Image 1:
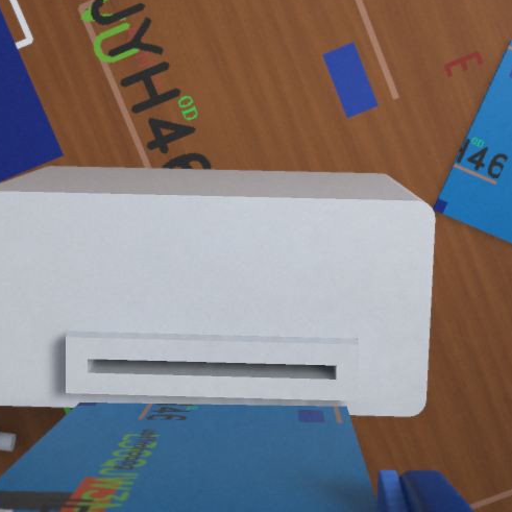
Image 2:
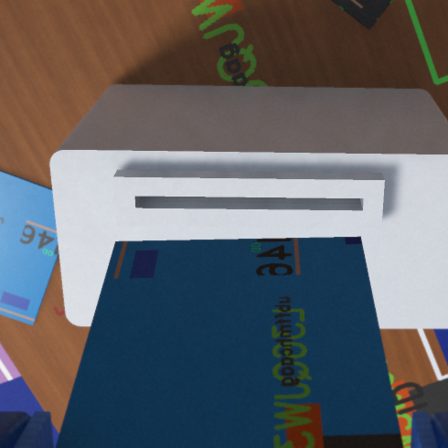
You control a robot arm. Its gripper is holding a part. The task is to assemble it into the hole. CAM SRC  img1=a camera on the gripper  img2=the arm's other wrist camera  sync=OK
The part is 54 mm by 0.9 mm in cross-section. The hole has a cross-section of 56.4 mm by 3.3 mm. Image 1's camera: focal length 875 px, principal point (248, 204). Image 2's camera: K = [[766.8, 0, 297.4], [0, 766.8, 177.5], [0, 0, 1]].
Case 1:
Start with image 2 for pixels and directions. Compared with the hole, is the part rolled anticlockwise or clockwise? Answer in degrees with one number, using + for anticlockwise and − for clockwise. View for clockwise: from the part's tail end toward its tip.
1
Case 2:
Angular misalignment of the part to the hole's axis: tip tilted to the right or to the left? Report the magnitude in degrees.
2° left
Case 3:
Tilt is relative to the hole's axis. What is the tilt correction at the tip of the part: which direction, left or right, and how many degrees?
Right, 2°
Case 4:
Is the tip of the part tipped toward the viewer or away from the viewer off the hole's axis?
toward
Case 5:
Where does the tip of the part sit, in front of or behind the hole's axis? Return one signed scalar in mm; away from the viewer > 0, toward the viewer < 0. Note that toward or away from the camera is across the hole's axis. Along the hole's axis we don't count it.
-0.4
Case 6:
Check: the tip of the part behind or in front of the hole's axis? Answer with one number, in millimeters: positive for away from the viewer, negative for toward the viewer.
-0.4
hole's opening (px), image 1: (211, 369)
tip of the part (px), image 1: (212, 406)
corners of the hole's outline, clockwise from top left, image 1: (87, 358), (336, 365), (336, 379), (87, 372)
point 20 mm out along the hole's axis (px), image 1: (205, 400)
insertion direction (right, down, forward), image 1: [0.02, -0.13, 0.99]
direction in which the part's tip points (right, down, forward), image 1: [0.04, 0.01, 1.00]
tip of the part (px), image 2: (239, 240)
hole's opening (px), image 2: (249, 203)
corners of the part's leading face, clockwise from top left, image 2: (121, 240), (354, 236), (354, 239), (122, 243)
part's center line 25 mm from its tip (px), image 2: (235, 313)
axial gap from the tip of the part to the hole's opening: 21.7 mm
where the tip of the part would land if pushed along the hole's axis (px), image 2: (243, 201)
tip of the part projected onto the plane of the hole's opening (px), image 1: (218, 371)
